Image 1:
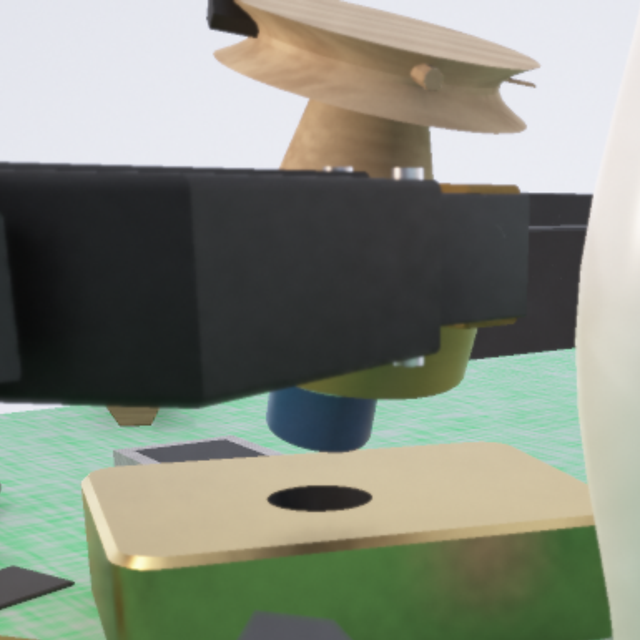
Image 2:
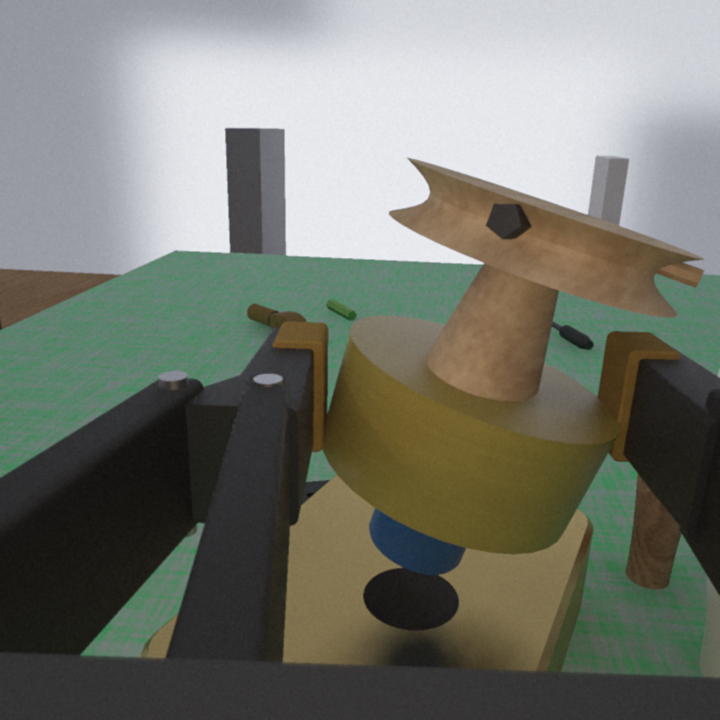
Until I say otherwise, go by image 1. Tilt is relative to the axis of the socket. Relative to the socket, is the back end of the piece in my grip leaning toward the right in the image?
Yes
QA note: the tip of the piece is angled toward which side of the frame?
Left
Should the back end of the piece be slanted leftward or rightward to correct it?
It should be slanted leftward.
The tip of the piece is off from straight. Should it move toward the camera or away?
toward
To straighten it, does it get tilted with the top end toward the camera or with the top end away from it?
Top away
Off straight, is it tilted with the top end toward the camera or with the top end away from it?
Top toward
